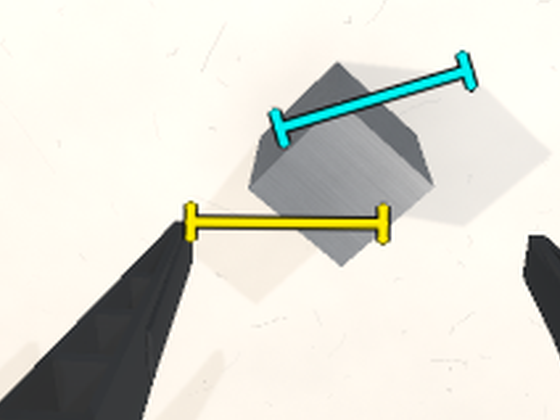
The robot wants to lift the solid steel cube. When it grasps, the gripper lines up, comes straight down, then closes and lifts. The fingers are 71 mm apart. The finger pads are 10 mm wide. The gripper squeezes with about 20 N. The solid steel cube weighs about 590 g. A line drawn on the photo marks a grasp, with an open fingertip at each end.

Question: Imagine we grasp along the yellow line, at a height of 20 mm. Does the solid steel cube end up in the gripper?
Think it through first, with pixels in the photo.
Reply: Open fingertips: (190, 221) and (383, 223)
Way in: clear.
The fingers overlap it by 22 mm from their tips.
They meet a corner or a slope.
That's too steep for friction to hold.
Answer: No
